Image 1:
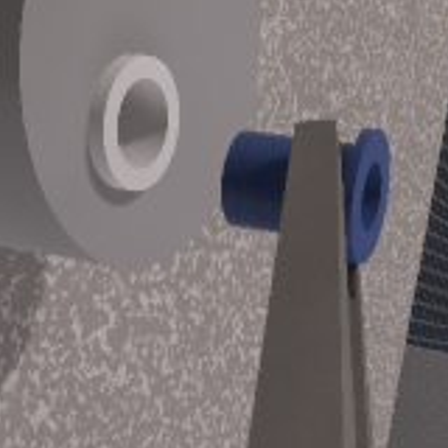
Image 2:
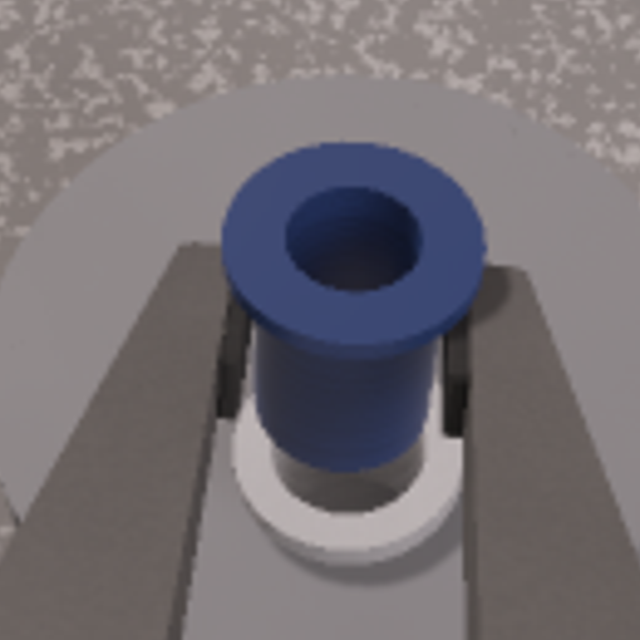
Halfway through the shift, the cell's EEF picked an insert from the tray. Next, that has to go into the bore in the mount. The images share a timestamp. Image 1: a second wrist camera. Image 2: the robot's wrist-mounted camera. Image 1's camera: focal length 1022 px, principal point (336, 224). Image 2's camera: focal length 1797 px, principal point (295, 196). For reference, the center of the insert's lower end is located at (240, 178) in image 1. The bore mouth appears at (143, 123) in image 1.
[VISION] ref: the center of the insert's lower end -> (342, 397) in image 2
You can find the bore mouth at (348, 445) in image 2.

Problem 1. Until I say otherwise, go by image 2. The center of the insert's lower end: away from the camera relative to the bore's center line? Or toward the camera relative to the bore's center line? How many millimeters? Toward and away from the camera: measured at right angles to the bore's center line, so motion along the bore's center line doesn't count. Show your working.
Image 2: leading end at (342, 397), bore at (348, 445)
Image 1: leading end at (240, 178), bore at (143, 123)
Let g be the gap along the axis, d the offset away from image 2's camera, and s the offset to the right in image 2
s ≈ -0.4 mm
In image 2 it looks 4.4 mm out along the axis: 0.51 g + 0.86 d = 4.4
In image 1 it looks 17.0 mm out along the axis: 0.84 g + 0.32 d + 0.43 s = 17.0
Solving: g = 23.9 mm, d = -9.1 mm
So: toward, 9.1 mm
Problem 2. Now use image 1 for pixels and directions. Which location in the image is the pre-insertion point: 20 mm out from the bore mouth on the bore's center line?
(240, 136)
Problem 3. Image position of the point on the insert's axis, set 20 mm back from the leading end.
(353, 194)
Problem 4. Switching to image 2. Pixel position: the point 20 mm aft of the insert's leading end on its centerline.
(352, 261)
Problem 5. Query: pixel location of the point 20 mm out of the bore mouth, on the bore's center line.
(343, 339)
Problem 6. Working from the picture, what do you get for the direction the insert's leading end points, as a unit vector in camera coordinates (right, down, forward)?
[-0.02, 0.66, 0.75]
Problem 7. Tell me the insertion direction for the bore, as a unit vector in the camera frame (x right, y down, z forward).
[0.05, 0.62, 0.78]
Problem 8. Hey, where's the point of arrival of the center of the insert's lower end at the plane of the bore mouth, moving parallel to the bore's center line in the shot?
(348, 521)
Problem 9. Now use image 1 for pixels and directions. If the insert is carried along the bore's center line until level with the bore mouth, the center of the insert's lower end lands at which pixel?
(121, 161)
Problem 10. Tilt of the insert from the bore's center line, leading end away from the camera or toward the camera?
toward
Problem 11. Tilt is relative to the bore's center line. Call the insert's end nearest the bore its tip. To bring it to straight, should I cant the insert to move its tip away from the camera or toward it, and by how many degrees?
Tip away from the camera, 5°
